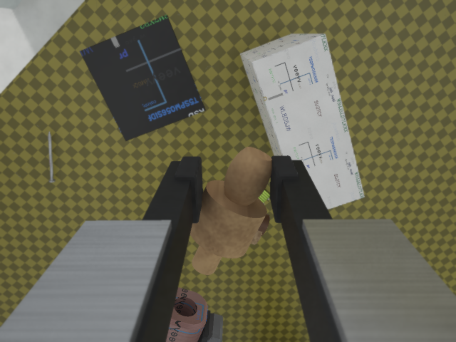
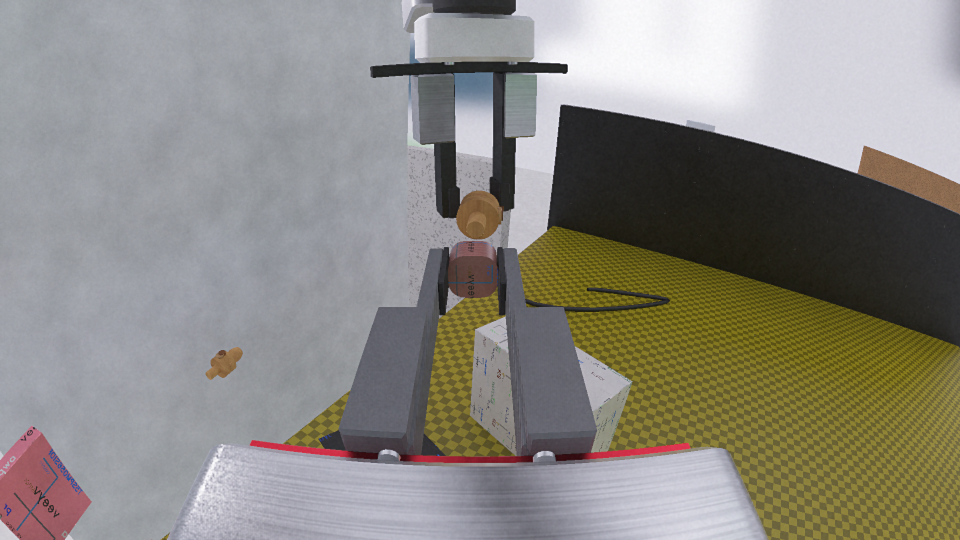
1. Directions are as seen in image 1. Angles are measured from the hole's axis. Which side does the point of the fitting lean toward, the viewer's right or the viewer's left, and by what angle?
The viewer's left, 4°

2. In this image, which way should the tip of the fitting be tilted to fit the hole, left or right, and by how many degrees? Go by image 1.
Right, 4 degrees

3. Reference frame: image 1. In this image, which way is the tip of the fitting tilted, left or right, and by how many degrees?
Left, 4 degrees

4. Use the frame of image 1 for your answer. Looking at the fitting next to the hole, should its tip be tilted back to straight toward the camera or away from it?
Its tip should be tilted back away from the camera.

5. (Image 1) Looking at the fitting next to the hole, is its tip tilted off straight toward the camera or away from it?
Its tip is tilted off toward the camera.

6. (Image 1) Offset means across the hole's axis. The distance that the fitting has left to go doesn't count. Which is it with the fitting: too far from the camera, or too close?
Too close to the camera, 3.5 mm.

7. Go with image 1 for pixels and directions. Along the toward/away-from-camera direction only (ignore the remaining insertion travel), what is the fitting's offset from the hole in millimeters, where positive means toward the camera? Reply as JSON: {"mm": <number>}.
{"mm": 3.5}

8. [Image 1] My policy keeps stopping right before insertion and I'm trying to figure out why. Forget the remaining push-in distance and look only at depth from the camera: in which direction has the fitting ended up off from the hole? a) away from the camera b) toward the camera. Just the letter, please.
b
